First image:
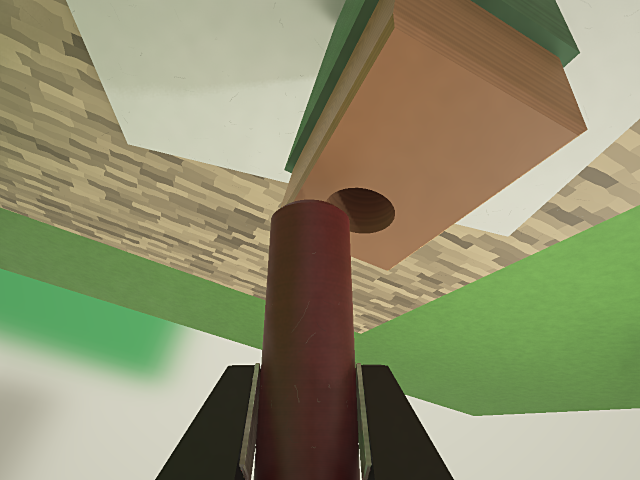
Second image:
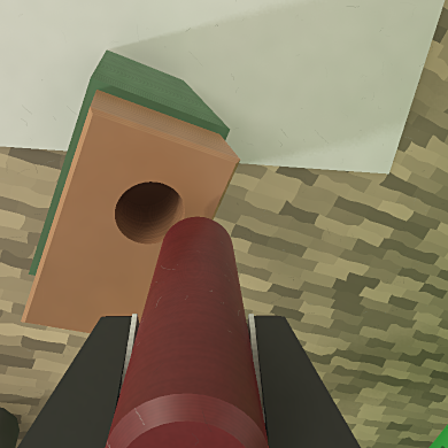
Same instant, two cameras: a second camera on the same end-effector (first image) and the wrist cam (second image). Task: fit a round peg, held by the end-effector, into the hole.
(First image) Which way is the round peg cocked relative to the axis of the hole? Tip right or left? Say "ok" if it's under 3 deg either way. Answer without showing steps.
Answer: Left
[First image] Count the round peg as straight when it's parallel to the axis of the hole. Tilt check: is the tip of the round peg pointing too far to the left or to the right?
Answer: left
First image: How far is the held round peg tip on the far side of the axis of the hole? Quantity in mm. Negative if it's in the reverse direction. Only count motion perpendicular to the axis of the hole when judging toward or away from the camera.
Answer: -7
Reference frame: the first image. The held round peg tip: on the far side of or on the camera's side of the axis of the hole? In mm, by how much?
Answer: Camera's side, 7 mm
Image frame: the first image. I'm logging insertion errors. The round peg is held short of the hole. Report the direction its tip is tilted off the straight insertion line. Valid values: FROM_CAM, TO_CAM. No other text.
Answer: TO_CAM
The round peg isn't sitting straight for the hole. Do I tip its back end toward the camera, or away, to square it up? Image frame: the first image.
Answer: Toward
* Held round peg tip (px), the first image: [310, 216]
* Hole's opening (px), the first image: [359, 212]
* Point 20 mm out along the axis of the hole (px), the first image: [350, 268]
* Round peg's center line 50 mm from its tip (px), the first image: [307, 422]
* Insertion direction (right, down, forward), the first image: [0.19, -0.81, 0.55]
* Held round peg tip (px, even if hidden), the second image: [197, 248]
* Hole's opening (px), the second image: [150, 213]
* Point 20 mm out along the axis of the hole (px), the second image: [154, 248]
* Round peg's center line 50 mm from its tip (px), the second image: [191, 363]
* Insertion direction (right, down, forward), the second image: [-0.19, -0.36, 0.91]
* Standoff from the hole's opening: 10 mm
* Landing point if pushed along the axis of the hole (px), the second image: [192, 231]
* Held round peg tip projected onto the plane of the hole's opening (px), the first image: [317, 189]
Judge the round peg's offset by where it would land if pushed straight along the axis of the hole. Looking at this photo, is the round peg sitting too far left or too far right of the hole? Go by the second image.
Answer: It's sitting too far right.
